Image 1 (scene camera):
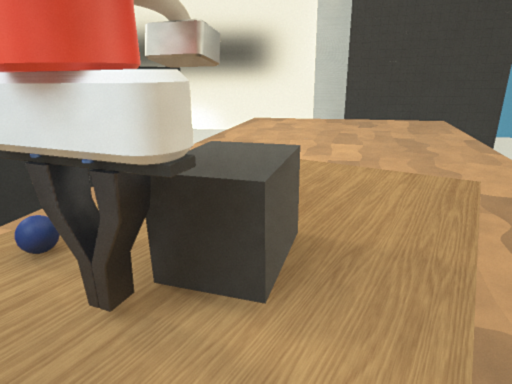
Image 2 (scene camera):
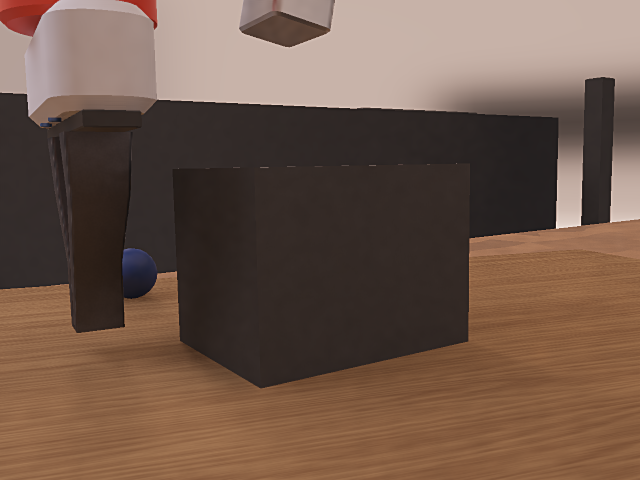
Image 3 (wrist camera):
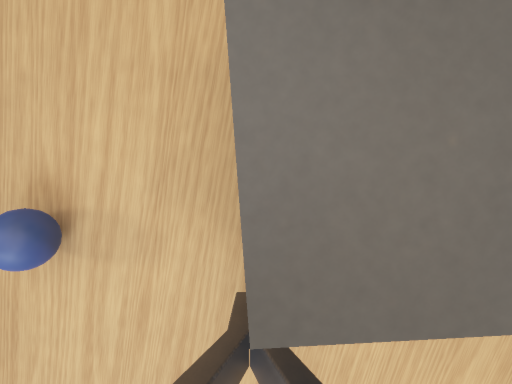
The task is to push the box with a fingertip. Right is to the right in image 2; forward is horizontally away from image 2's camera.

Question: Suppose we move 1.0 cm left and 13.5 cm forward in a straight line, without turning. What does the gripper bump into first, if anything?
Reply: The ball
